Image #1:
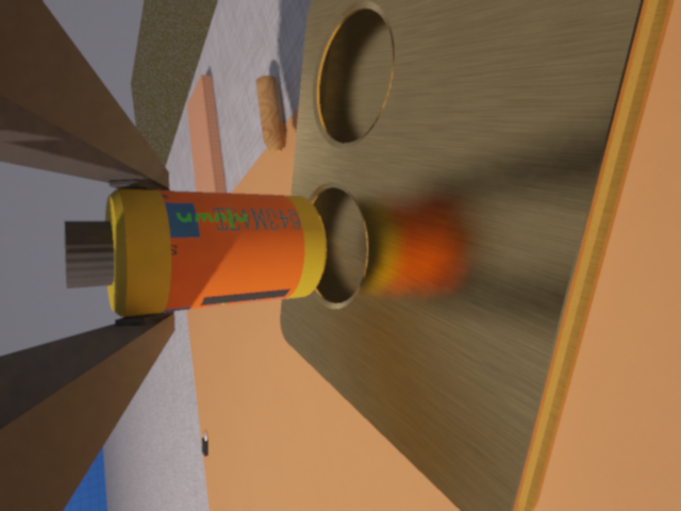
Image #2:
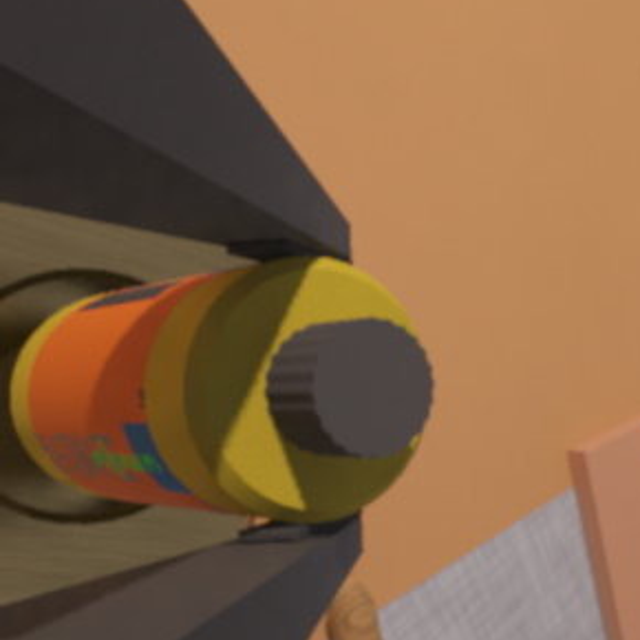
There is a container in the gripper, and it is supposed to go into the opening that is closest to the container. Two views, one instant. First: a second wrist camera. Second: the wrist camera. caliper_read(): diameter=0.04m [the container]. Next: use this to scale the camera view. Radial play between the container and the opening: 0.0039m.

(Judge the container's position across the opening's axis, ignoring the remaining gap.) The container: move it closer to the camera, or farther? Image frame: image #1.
Closer
